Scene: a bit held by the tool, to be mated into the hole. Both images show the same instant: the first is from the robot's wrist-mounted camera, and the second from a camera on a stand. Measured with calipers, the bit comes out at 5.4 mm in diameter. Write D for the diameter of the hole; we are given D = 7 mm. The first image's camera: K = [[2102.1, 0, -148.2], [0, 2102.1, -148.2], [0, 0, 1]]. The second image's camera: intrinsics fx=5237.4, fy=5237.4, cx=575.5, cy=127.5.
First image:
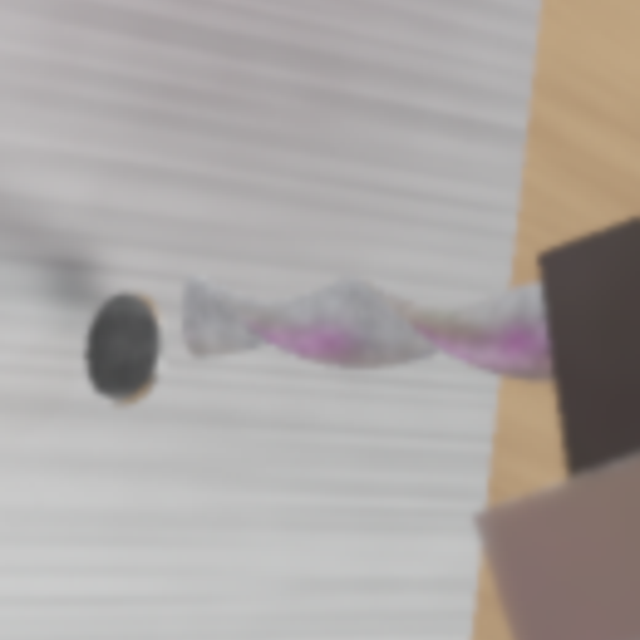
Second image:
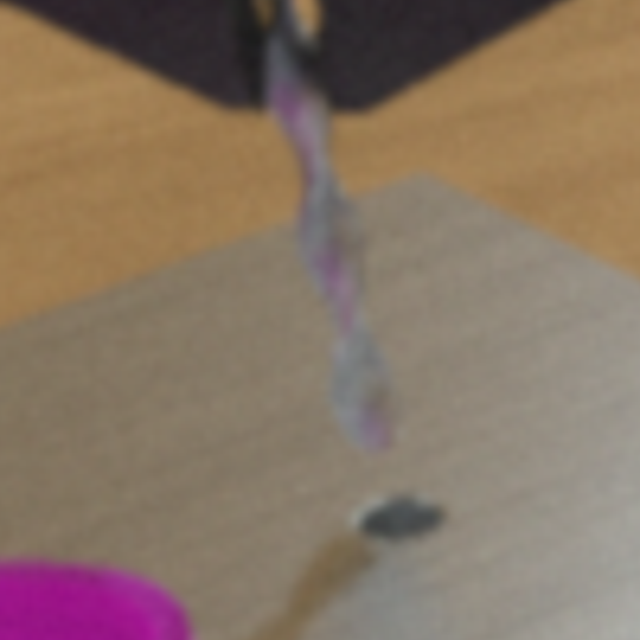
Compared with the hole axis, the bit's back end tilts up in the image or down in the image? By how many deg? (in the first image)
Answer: Up, 6.8 deg
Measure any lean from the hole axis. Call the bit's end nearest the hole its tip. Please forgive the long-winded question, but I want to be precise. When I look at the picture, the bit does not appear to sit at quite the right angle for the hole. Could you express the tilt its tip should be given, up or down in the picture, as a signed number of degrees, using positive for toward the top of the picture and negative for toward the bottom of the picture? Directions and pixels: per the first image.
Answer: +6.8°
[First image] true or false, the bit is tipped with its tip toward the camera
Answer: false
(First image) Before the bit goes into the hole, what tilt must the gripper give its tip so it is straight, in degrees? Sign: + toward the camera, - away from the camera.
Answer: +3.0°
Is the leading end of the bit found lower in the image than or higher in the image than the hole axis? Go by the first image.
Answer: Higher
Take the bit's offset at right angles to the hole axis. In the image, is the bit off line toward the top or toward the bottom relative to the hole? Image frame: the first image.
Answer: Toward the top
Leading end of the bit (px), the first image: [194, 316]
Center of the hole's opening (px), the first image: [127, 348]
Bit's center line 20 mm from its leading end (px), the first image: [441, 327]
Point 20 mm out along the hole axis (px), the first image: [363, 407]
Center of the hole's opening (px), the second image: [400, 517]
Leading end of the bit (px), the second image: [374, 443]
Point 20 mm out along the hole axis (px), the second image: [377, 294]
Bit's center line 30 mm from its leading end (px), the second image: [299, 99]
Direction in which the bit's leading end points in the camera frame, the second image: [0.18, 0.93, 0.32]
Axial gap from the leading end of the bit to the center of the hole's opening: 5.6 mm
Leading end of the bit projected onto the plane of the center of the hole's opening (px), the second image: [380, 504]
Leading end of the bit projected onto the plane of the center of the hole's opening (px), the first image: [134, 302]
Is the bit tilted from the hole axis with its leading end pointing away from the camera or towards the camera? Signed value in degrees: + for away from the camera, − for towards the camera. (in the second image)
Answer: -4.8
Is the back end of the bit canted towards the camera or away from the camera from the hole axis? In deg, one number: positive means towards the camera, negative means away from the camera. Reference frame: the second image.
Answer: -4.8
